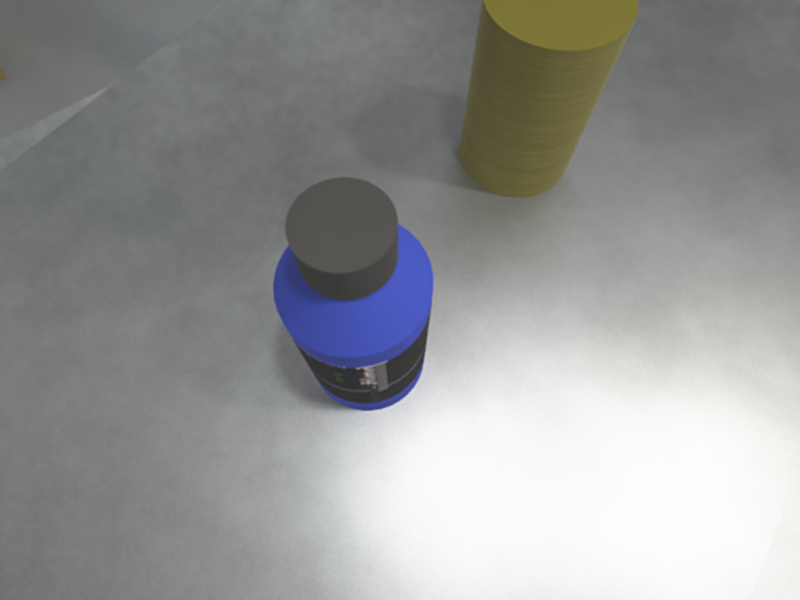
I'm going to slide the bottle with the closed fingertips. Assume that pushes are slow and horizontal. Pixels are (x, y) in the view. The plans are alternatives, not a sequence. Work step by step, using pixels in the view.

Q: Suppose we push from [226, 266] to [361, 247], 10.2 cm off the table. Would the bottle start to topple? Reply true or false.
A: Center of mass: [360, 316]
The push is 10.2 cm up, and the edge of the base is 2.5 cm past the center of mass.
Tipping takes table friction over about 0.2, and most tables have more.
Answer: true

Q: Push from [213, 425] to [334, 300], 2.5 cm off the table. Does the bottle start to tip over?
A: Center of mass: [360, 316]
The push is 2.5 cm up, and the edge of the base is 2.5 cm past the center of mass.
Tipping takes table friction over about 1.0, and most tables have less.
Answer: No

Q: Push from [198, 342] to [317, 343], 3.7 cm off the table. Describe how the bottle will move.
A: Center of mass: [360, 316]
The push is 3.7 cm up, and the edge of the base is 2.5 cm past the center of mass.
Tipping takes table friction over about 0.7, and most tables have less.
Answer: It slides along, and stays upright.
